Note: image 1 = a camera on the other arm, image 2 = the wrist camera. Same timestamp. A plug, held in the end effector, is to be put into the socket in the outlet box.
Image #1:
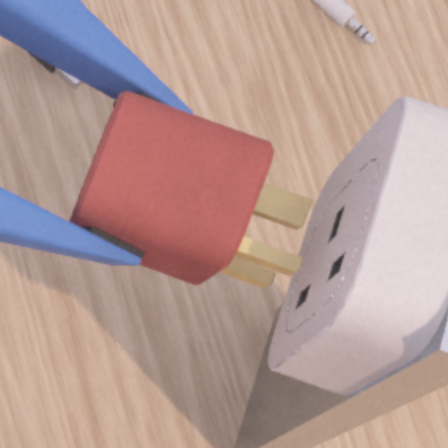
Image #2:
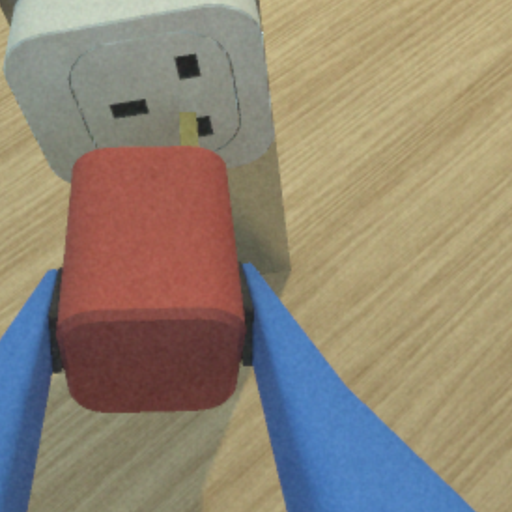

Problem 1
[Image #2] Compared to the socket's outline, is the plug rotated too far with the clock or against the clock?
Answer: with

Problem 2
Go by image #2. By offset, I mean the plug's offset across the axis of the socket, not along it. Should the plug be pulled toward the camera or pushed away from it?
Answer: pulled

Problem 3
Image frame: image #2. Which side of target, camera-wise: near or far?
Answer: Far.

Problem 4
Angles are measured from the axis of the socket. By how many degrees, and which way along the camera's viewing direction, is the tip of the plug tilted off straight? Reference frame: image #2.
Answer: 2° away from the camera

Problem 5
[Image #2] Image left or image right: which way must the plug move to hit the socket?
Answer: Image right

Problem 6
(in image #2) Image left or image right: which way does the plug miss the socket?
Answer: Image left
